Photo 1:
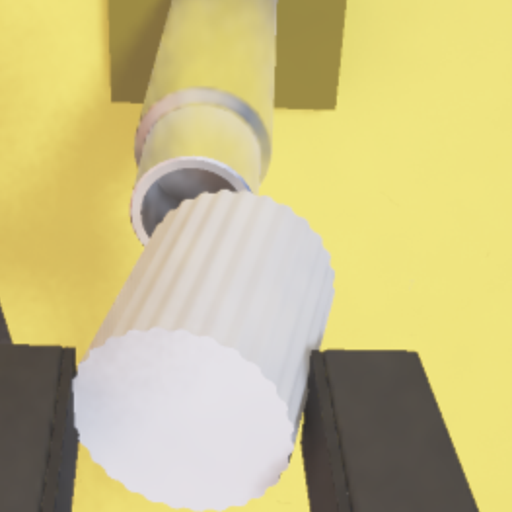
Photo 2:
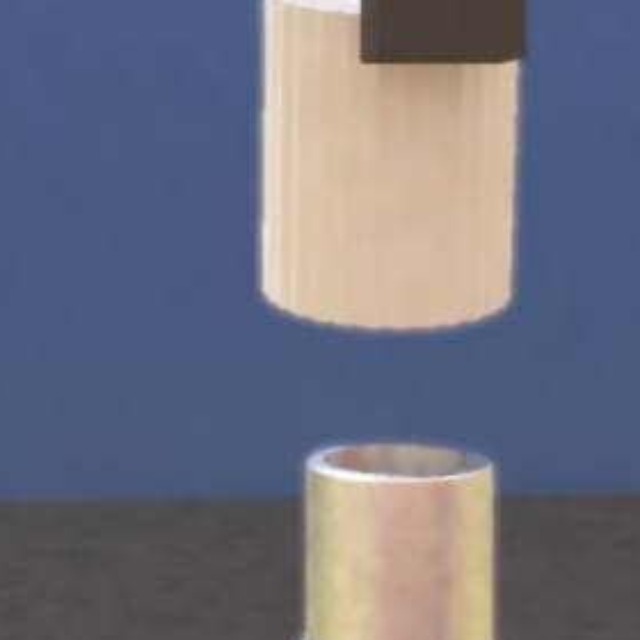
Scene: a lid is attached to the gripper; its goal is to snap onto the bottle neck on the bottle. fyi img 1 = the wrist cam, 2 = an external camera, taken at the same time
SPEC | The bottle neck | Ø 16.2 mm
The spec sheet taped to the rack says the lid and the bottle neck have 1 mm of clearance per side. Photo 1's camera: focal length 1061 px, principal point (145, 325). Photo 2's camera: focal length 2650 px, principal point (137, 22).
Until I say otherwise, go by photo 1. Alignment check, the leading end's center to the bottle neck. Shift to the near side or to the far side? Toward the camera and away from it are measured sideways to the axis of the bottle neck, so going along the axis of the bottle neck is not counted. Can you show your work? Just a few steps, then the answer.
Photo 1: leading end at (238, 276), bottle neck at (192, 215)
Photo 2: leading end at (386, 290), bottle neck at (399, 459)
Let g be the gap along the axis, d the offset away from photo 1's camera, and s the offset to the right in photo 1
s ≈ 6.3 mm
In photo 1 it looks 6.0 mm out along the axis: 0.49 g + 0.87 d - 0.04 s = 6.0
In photo 2 it looks 14.8 mm out along the axis: 0.98 g + 0.02 d + 0.19 s = 14.8
Solving: g = 13.9 mm, d = -0.6 mm
=> Far side
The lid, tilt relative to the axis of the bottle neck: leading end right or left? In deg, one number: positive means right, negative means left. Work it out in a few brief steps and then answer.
Leading end at (238, 276)
20 mm back along its center line: (196, 379)
If it were straight, that would be at (231, 384)
The difference has a component of 34.6 px left
At about 10.09 px/mm, that's 34.6 / 10.09 = 3.4 mm
Its back end leans asin(3.4 / 20) = 10° that way, so its leading end points right
=> 10
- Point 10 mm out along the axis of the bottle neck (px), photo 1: (186, 257)
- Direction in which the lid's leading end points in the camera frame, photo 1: [0.28, -0.55, 0.79]
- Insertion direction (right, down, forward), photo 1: [0.11, -0.57, 0.81]
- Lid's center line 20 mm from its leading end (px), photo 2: (390, 71)
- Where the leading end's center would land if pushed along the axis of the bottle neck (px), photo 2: (385, 446)
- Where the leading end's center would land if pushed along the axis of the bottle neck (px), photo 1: (243, 216)
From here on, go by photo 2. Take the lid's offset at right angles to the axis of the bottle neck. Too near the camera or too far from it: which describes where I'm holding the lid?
Too far from it.
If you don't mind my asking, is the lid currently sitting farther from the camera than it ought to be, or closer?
farther
